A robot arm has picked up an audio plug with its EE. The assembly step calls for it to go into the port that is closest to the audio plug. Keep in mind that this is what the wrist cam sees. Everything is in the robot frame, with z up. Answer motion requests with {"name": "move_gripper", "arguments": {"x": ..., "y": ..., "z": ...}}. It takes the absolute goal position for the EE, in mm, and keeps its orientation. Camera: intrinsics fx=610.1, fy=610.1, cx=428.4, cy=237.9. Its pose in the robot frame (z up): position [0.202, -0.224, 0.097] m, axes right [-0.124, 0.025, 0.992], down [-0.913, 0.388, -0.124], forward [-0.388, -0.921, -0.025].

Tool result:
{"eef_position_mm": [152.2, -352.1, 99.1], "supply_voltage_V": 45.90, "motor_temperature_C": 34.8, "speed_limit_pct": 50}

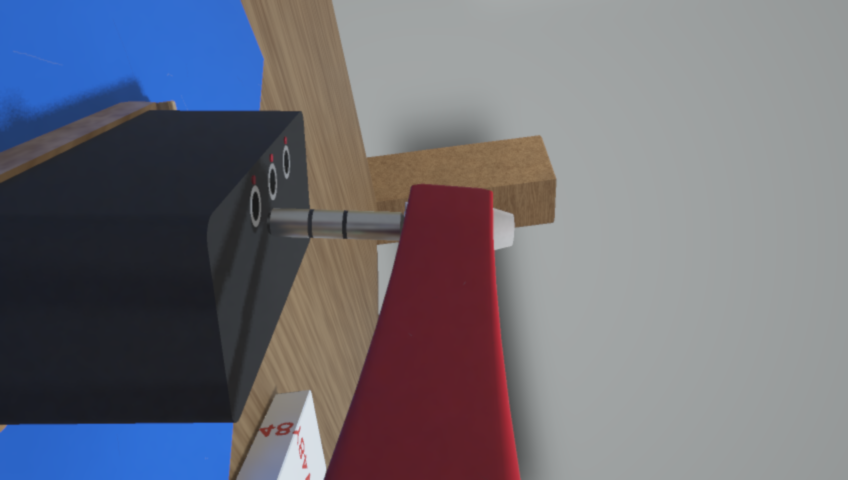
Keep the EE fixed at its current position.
{"name": "move_gripper", "arguments": {"x": 152.2, "y": -352.1, "z": 99.1}}
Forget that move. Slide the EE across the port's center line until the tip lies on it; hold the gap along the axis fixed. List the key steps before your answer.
Now at [152.2, -352.1, 99.1]
Move by [2.8, -2.6, 0.4]
x: 152.2 + 2.8 = 155.0
y: -352.1 - 2.6 = -354.7
z: 99.1 + 0.4 = 99.5
Answer: {"name": "move_gripper", "arguments": {"x": 155.0, "y": -354.7, "z": 99.5}}
